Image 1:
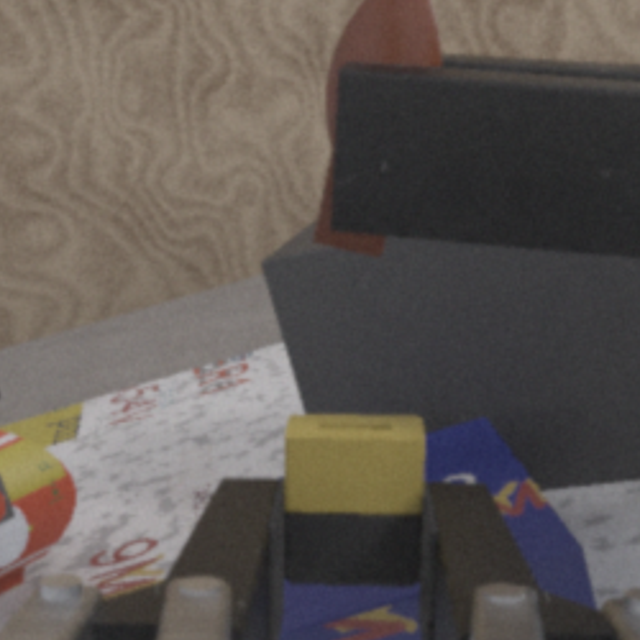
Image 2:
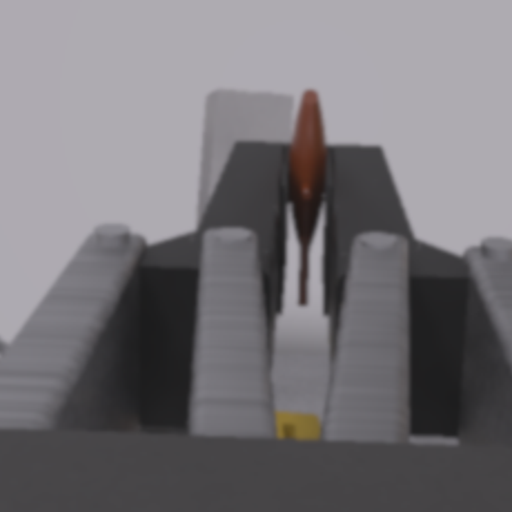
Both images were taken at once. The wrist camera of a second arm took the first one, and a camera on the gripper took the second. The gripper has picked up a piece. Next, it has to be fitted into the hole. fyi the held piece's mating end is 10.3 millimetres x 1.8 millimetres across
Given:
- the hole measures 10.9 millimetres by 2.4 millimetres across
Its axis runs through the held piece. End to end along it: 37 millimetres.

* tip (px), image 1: (347, 248)
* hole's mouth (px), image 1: (355, 426)
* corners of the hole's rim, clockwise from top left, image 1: (319, 423), (390, 425), (391, 429), (318, 428)
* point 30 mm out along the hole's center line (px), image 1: (359, 229)
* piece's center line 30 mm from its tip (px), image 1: (392, 41)
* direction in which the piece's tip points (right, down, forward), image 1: [-0.20, 0.91, 0.37]
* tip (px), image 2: (303, 291)
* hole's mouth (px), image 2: (290, 437)
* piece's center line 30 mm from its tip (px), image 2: (308, 136)
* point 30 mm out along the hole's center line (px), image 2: (313, 281)
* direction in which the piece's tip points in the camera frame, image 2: [-0.03, 0.93, 0.37]
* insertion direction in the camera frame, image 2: [-0.14, 0.97, 0.18]
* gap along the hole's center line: 27.3 mm
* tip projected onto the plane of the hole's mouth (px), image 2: (282, 432)
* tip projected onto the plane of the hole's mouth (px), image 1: (344, 429)
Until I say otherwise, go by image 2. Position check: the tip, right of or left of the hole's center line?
left
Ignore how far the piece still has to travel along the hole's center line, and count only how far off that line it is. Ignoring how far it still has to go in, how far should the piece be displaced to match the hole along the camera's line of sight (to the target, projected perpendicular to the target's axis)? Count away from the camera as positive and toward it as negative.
-1.4 mm
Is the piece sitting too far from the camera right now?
Yes
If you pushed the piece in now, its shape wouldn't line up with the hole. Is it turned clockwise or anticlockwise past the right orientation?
It's turned clockwise past it.
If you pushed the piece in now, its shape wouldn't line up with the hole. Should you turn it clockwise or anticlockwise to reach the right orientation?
Turn it anticlockwise.
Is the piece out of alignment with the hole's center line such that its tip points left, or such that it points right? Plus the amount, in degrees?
right, 5°
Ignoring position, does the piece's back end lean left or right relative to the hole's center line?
left
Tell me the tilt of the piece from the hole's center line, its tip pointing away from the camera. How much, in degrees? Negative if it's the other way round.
+12
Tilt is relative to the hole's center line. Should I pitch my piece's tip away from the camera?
No.
